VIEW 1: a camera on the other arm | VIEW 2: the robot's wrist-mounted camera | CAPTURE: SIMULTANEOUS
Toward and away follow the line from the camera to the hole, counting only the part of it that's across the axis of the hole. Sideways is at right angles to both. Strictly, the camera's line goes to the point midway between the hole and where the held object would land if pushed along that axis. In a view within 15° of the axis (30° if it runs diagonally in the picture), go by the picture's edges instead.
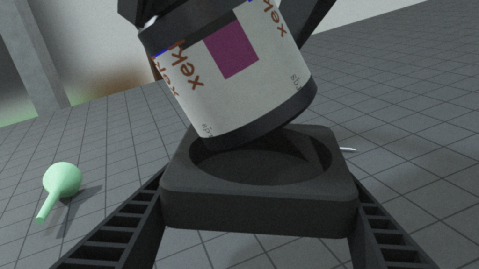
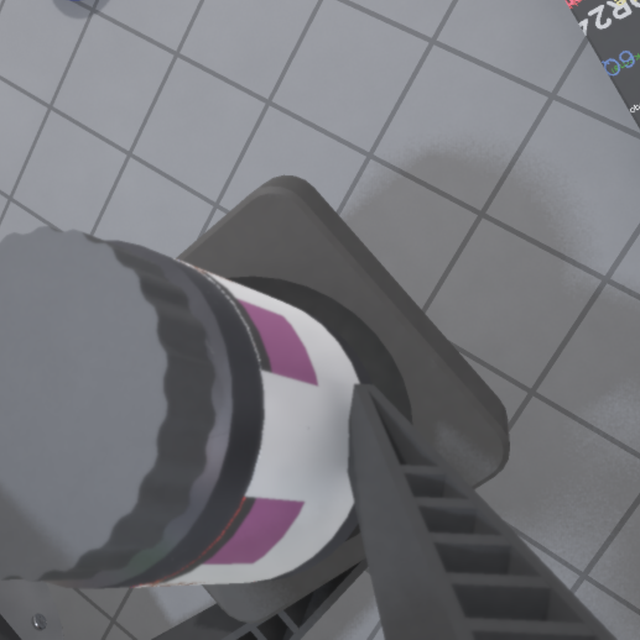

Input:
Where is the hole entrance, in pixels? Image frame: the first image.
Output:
[260, 150]
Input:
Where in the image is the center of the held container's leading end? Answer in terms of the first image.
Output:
[262, 118]
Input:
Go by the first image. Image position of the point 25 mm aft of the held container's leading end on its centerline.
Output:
[233, 68]
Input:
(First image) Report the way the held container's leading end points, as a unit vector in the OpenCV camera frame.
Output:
[0.49, 0.83, 0.28]
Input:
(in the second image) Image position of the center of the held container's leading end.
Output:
[255, 439]
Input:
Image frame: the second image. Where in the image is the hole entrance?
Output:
[257, 421]
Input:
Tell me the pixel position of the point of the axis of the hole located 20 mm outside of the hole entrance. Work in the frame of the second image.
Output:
[236, 458]
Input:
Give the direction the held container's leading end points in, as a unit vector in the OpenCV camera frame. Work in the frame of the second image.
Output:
[0.61, 0.20, 0.76]
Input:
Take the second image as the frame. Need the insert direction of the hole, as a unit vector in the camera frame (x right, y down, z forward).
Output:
[0.34, -0.24, 0.91]
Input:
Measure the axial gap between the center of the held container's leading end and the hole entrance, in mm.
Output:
13.7
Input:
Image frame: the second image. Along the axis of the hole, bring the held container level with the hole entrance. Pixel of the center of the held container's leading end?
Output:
[268, 414]
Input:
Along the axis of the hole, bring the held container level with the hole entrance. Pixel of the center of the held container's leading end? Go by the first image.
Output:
[260, 147]
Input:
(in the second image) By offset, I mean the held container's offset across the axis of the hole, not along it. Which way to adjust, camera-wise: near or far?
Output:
Far.
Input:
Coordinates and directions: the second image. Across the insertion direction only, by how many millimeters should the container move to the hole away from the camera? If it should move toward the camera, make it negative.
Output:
+2.5 mm
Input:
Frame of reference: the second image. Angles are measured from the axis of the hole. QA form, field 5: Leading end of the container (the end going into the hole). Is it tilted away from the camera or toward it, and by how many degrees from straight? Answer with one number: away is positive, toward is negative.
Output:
14°
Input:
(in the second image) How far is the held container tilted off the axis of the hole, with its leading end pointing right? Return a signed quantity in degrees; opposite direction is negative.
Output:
28
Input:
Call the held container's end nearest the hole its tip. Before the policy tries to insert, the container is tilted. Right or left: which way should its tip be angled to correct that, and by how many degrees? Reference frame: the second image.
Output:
Left, 28 degrees
